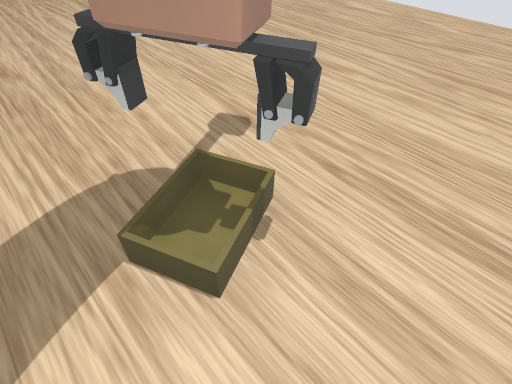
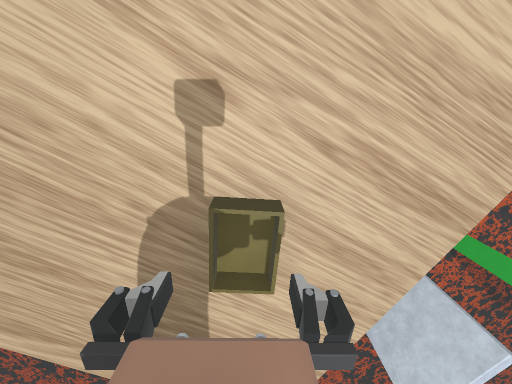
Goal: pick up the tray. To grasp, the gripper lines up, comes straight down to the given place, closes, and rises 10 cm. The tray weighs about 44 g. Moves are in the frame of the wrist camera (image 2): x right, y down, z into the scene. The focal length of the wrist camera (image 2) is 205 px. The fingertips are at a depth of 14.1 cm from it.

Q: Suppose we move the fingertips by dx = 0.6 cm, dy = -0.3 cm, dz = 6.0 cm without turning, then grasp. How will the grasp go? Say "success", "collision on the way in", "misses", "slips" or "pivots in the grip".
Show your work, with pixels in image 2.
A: Open fingertips: [203, 251] and [285, 253]
Their height above the table: 2.2 cm
Way in: clear.
The fingers overlap it by 0.7 cm from their tips.
Width at the pads: 6.6 cm
Once gripped, the pads press on it head-on.
Weight: about 44 g
Center of mass: [244, 244], 0.2 cm horizontally from the middle of where it's gripped
The pads can hold that.
Answer: success

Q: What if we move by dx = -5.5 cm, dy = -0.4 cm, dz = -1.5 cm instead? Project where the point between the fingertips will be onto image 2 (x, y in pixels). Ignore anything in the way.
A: [139, 285]

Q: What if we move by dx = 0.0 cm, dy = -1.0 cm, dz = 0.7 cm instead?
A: [232, 264]

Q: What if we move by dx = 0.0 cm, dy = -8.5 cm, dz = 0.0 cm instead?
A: [231, 158]

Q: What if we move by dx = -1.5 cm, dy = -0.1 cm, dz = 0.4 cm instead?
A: [211, 278]

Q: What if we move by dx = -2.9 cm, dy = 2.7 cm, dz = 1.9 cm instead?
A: [197, 305]

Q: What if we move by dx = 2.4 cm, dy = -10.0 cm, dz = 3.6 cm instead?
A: [264, 147]

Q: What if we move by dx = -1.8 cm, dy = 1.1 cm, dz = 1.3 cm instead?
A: [209, 289]
